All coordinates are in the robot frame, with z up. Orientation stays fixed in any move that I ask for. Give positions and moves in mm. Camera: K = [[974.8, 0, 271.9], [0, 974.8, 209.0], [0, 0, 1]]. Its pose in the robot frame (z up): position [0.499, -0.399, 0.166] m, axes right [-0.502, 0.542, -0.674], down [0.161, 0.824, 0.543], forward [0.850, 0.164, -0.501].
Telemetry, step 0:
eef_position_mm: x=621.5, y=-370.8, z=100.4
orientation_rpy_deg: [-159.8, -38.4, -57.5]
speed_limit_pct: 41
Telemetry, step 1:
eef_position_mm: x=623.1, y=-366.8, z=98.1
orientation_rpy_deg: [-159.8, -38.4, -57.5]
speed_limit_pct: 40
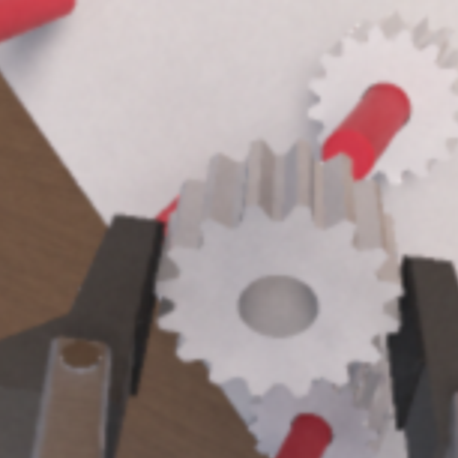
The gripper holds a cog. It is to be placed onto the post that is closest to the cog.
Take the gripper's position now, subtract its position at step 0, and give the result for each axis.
x=1.6, y=4.0, z=-2.3
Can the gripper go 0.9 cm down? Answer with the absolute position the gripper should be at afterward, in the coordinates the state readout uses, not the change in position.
x=623.1, y=-366.8, z=89.1
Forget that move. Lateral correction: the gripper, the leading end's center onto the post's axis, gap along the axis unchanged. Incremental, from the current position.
x=-1.2, y=0.2, z=-0.7
